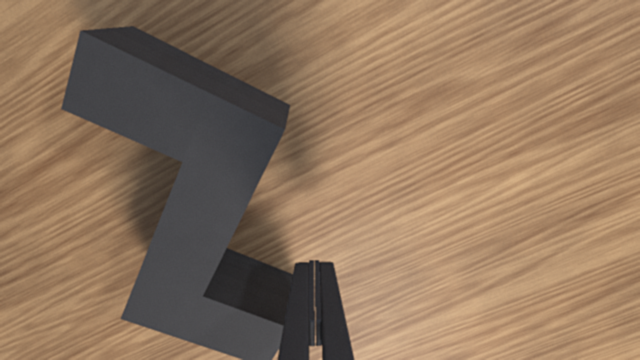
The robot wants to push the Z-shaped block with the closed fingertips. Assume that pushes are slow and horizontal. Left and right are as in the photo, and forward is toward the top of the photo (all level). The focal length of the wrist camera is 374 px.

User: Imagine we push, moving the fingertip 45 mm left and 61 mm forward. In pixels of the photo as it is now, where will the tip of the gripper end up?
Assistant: [172, 120]

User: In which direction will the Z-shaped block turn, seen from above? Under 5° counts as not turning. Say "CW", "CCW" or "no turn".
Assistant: CCW
